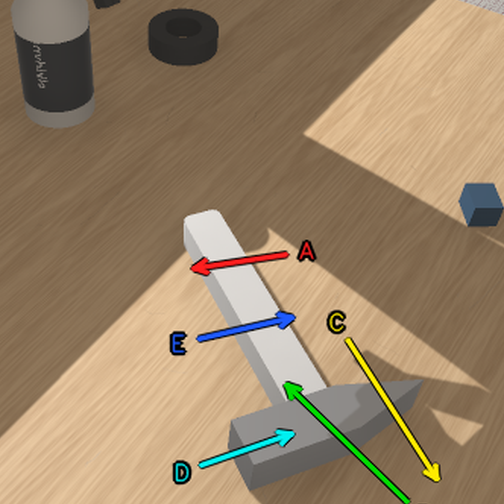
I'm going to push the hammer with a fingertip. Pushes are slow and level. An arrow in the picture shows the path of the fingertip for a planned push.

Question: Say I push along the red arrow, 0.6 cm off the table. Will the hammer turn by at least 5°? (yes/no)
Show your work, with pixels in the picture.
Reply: The push goes from [286, 254] to [194, 268].
In the picture, it goes mostly left.
The center of mass is at [307, 418]. Projected to the push's height, it's at [305, 425].
The push's line passes above the center of mass.
Pushing left, above the center of mass, turns it counterclockwise.
Answer: yes
